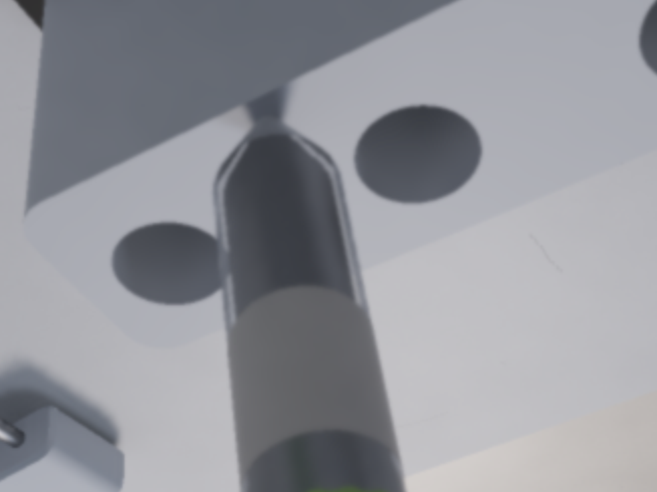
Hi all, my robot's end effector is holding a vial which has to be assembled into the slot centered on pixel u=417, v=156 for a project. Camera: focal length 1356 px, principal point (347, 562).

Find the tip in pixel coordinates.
(268, 129)

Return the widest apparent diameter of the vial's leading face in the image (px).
31 px

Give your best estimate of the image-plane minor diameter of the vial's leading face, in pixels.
28 px

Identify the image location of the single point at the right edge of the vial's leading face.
(283, 127)

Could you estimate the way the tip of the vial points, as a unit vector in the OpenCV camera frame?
[-0.12, -0.75, 0.66]

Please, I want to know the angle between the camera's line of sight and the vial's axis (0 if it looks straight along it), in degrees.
31°

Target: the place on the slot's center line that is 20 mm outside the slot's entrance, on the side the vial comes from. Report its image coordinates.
(430, 267)

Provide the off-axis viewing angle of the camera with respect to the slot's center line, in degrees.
43°

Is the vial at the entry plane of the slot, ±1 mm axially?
yes

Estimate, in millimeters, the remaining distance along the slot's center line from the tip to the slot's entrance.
0.5 mm

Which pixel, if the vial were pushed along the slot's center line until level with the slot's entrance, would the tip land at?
(268, 126)

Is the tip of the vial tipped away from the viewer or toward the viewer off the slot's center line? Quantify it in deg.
away, 10°

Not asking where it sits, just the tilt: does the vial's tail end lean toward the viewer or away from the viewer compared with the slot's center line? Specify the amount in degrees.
toward, 10°

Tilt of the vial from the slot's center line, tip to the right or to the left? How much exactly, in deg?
left, 5°

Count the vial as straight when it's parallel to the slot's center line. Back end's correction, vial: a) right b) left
b

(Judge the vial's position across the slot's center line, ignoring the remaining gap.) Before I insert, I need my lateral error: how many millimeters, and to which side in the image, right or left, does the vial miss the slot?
19.3 mm, left

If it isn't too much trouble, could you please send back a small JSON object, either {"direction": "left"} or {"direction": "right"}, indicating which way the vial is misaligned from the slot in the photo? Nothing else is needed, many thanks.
{"direction": "left"}

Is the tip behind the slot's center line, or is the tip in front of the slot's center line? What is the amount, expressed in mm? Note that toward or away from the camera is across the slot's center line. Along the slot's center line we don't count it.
in front, 6.9 mm

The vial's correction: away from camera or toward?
Away from the camera.

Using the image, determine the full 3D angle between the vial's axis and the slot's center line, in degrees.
11°
